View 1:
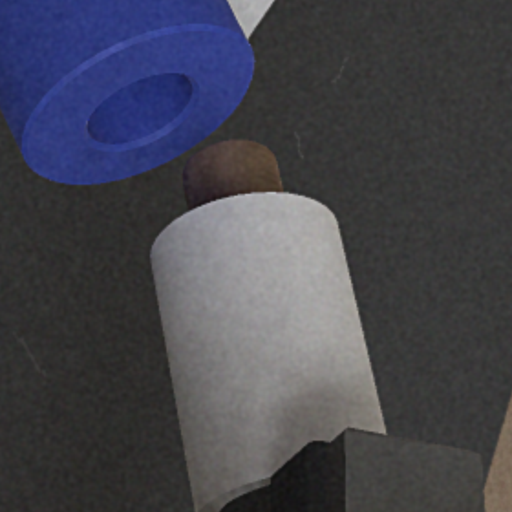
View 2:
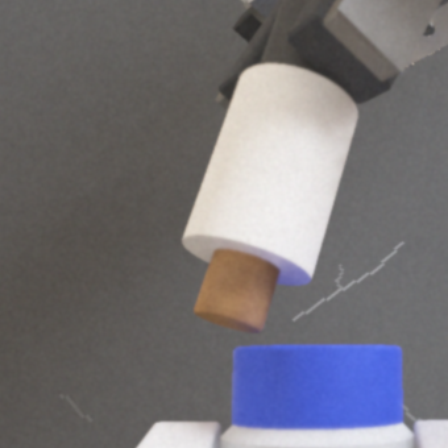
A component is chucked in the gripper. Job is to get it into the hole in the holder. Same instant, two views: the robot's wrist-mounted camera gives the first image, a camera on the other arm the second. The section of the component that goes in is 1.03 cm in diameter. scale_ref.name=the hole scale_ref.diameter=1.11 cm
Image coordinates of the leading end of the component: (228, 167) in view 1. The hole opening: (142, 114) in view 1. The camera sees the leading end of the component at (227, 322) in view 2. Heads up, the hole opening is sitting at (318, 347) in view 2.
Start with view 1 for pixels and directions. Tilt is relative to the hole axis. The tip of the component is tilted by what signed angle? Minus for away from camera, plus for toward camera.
-11°
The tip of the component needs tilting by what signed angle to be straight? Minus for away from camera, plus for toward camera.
+11°
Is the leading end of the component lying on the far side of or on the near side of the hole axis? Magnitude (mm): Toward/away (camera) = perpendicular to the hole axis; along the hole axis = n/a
12 mm to the far side
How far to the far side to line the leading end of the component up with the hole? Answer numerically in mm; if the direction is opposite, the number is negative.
-12
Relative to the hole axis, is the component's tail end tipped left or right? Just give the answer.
Left
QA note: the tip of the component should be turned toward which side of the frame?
Left
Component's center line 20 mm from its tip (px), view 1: (263, 336)
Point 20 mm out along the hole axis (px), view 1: (231, 295)
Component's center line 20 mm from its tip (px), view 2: (267, 199)
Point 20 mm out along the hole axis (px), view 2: (318, 213)
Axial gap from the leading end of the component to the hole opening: 4 mm
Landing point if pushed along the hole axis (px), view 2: (226, 347)
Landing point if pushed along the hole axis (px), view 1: (214, 139)
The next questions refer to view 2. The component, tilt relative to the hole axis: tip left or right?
Left
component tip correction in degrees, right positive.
16
